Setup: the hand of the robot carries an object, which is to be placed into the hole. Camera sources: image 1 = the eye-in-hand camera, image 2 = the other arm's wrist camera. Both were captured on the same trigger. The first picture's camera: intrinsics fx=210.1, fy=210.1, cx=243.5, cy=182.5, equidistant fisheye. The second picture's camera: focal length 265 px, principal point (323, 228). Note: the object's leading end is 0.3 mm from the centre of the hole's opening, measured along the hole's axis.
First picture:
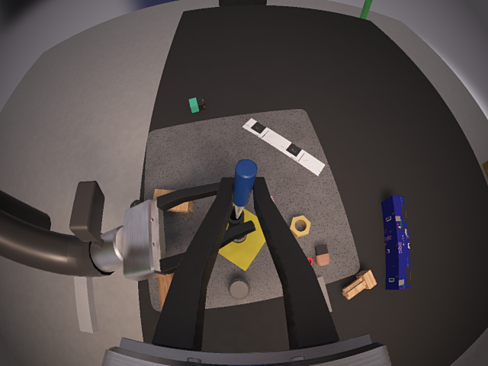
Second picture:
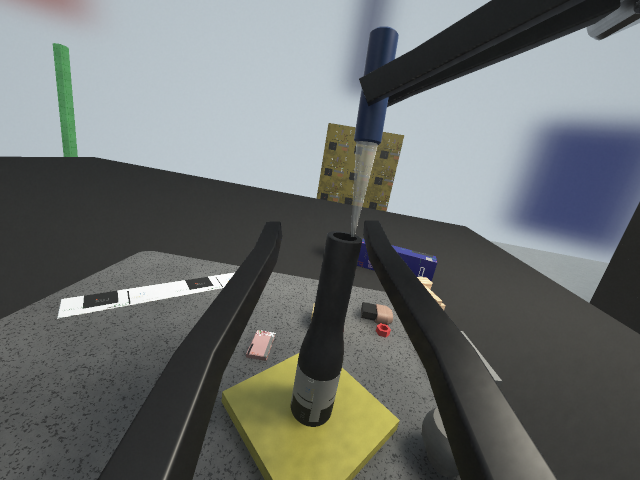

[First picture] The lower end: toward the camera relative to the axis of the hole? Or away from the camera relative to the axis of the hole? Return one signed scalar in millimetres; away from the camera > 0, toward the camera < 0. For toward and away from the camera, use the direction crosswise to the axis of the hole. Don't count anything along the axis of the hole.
-4.2
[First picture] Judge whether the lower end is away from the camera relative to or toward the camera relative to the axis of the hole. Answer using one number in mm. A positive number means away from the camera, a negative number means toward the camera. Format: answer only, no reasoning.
-4.2
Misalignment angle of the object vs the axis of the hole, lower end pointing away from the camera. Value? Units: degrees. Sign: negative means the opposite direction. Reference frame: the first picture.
-2.2
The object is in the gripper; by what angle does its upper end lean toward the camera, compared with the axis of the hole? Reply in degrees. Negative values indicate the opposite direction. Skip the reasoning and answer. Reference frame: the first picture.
-2.2
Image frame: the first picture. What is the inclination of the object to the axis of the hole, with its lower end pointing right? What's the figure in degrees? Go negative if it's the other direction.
-5.5
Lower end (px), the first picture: (237, 217)
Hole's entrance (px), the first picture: (235, 214)
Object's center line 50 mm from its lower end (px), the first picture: (240, 199)
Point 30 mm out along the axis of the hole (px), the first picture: (233, 205)
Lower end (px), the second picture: (352, 236)
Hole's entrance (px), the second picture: (344, 236)
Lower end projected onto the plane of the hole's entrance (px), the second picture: (352, 237)
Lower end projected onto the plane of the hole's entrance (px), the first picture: (237, 217)
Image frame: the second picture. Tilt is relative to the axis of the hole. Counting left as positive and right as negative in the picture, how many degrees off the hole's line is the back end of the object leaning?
2.5°
